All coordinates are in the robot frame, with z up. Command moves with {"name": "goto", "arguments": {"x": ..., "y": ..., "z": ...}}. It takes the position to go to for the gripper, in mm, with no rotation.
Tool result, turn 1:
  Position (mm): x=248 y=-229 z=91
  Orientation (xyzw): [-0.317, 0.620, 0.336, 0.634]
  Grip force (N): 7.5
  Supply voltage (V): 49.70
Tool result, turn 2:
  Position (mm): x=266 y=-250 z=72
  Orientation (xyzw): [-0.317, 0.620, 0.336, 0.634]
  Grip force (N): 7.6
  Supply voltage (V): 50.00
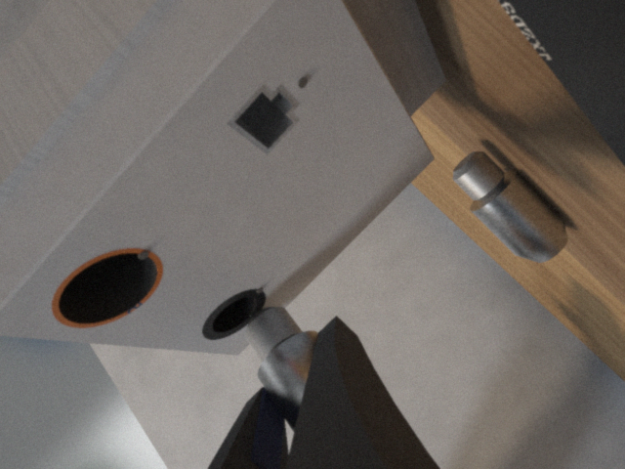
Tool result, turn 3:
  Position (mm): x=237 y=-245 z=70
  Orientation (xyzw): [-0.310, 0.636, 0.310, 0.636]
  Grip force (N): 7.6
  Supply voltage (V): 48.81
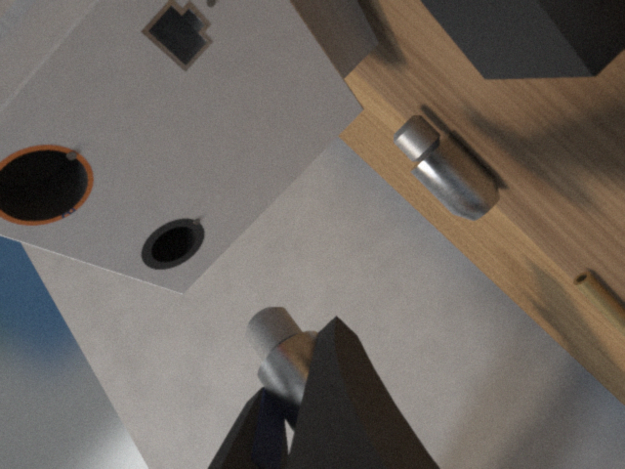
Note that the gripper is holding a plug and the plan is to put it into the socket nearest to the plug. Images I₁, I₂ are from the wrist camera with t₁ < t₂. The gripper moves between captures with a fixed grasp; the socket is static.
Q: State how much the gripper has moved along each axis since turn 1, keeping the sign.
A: x=-11 y=-16 z=-21
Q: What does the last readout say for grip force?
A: 7.6 N
